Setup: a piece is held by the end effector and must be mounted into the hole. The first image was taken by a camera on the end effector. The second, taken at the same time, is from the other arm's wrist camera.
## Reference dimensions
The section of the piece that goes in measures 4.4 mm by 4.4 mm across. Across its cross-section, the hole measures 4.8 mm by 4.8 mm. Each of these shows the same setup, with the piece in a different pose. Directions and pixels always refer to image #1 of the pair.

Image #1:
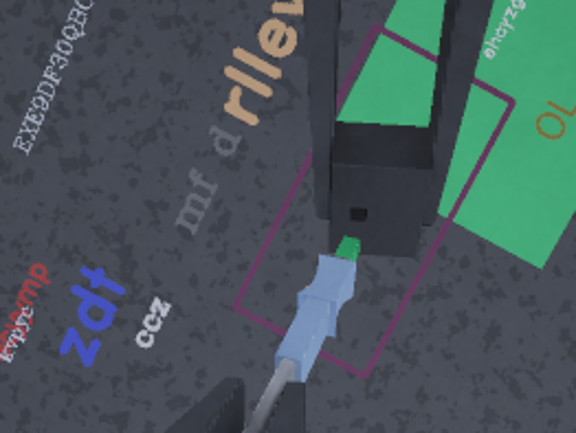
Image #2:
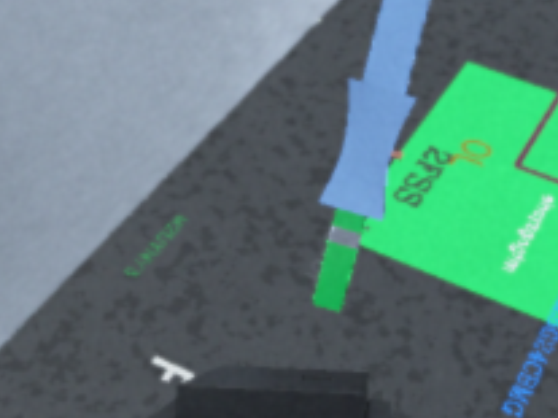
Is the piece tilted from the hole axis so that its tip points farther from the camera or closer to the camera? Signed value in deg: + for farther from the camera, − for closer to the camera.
13
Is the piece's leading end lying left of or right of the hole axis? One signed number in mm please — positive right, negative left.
-1
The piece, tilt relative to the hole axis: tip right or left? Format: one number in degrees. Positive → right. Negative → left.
13
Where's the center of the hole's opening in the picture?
[358, 214]

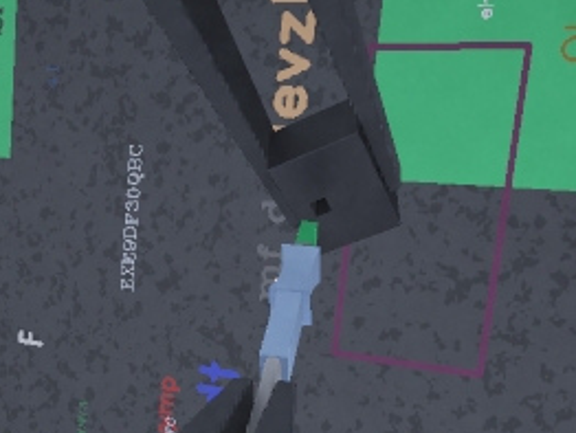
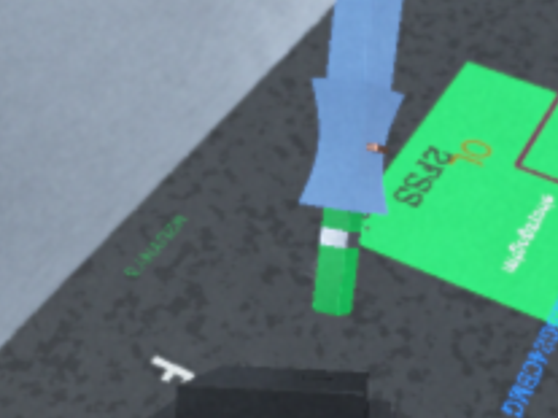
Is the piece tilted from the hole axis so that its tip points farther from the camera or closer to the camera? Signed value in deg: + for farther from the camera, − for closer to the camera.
4
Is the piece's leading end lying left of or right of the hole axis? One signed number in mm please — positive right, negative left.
-3
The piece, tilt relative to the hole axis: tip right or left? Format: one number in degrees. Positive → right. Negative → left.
8
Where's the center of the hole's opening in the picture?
[320, 207]

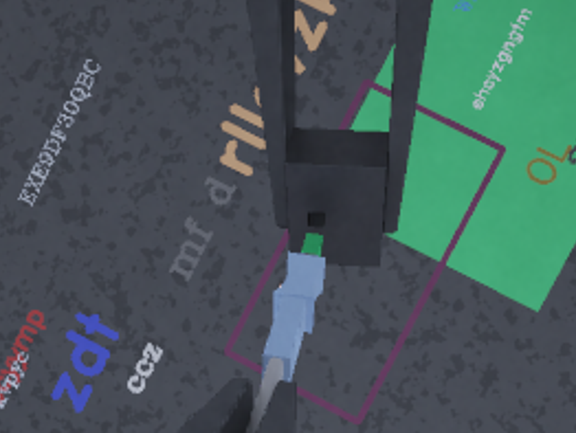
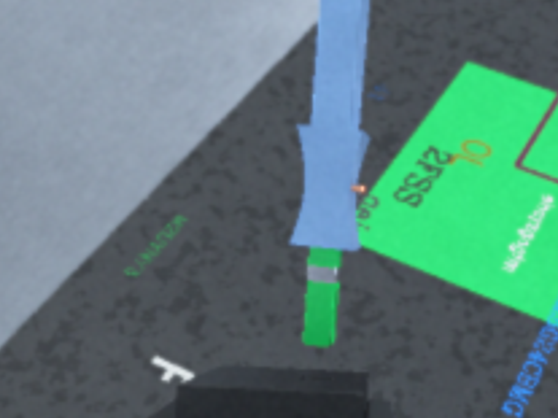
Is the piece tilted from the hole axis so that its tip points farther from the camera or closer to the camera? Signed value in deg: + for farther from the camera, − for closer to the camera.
6
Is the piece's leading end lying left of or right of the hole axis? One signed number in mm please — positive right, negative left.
1
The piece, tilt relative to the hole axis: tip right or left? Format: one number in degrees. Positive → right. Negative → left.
4
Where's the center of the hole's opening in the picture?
[316, 219]

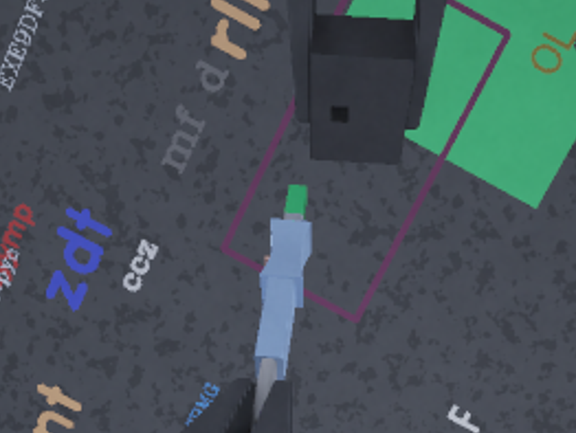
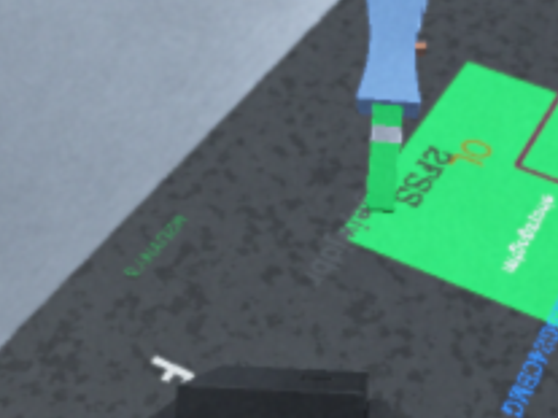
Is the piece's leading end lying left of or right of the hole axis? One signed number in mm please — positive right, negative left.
-8
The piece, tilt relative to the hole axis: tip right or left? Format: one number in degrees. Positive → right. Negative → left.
2
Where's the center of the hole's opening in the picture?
[339, 114]
